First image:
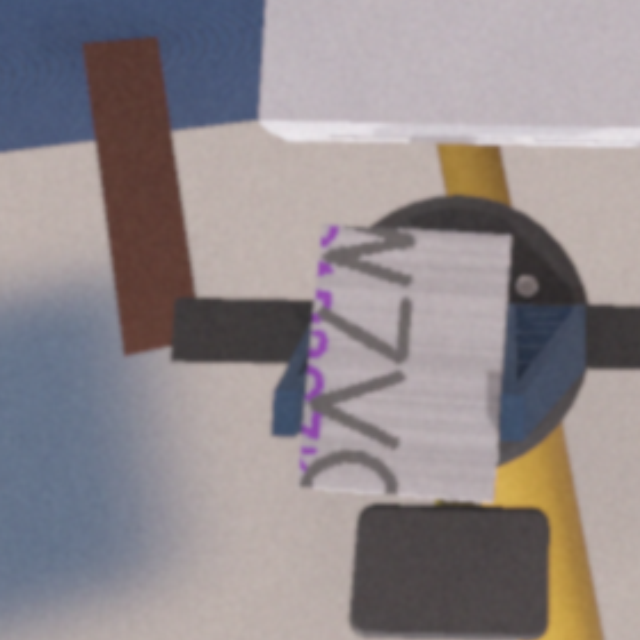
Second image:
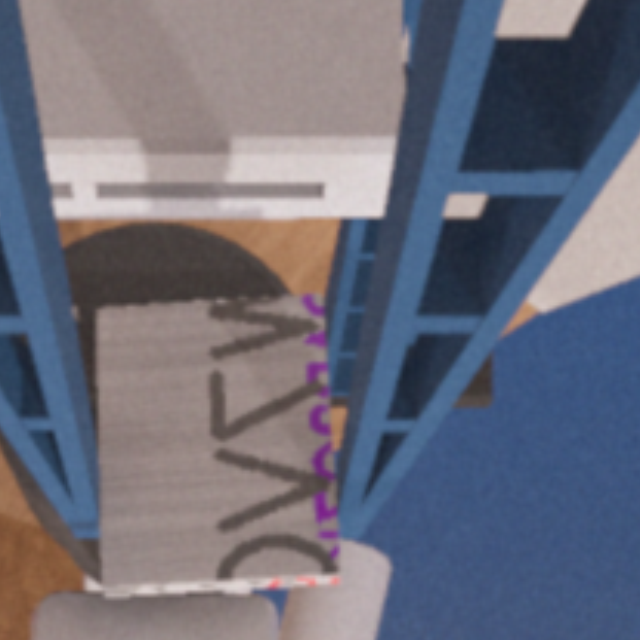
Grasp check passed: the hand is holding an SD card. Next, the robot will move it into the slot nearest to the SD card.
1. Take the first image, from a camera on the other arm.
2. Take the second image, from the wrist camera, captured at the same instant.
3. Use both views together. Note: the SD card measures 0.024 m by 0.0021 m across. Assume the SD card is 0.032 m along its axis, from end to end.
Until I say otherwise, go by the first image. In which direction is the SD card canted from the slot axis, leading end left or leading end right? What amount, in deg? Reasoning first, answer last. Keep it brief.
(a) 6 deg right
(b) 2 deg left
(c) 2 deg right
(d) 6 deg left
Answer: Leading end at (416, 230)
30 mm back along its center line: (397, 476)
If it were straight, that would be at (408, 476)
The difference has a component of 11.0 px left
At about 8.21 px/mm, that's 11.0 / 8.21 = 1.3 mm
Its back end leans asin(1.3 / 30) = 2° that way, so its leading end points right
Answer: c
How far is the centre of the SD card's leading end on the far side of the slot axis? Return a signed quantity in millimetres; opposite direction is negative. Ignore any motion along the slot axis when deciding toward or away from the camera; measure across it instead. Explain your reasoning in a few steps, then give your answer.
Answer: The first image: leading end at (416, 230), slot at (422, 137)
The second image: leading end at (209, 305), slot at (209, 191)
Let g be the gap along the axis, d the offset away from the first image's camera, and s the offset to the right in the first image
s ≈ -0.3 mm
In the first image it looks 11.8 mm out along the axis: 0.99 g + 0.11 d = 11.8
In the second image it looks 11.4 mm out along the axis: 0.8 g - 0.6 d - 0.05 s = 11.4
Solving: g = 12.2 mm, d = -2.7 mm
Answer: -2.7
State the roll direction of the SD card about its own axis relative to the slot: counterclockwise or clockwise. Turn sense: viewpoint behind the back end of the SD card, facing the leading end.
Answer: Counterclockwise
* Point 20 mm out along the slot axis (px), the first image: (416, 291)
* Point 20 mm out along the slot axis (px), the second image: (208, 357)
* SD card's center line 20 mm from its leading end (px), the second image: (216, 476)
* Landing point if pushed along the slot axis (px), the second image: (210, 207)
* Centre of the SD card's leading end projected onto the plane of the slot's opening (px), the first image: (419, 135)
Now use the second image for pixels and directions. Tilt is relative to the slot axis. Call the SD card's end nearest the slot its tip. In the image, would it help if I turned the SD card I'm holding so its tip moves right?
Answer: Yes
